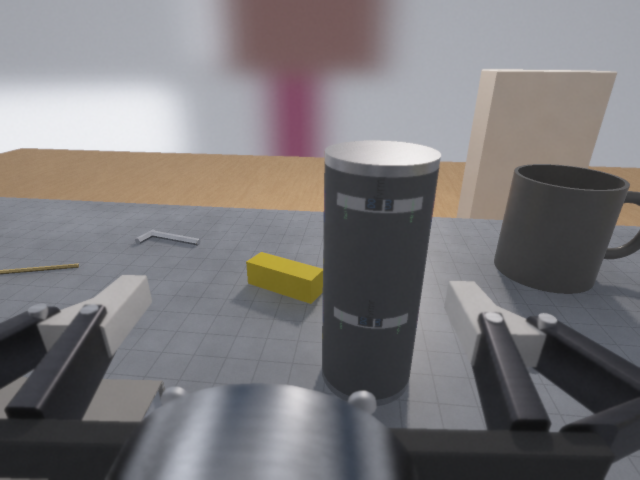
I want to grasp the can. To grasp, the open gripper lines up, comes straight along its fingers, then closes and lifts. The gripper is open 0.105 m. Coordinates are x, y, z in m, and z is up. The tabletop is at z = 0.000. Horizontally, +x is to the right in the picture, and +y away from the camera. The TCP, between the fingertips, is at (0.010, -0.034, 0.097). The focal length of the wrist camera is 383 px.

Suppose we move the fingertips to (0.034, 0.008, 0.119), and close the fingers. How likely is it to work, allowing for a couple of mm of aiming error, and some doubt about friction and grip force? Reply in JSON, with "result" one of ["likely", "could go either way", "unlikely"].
{"result": "unlikely"}
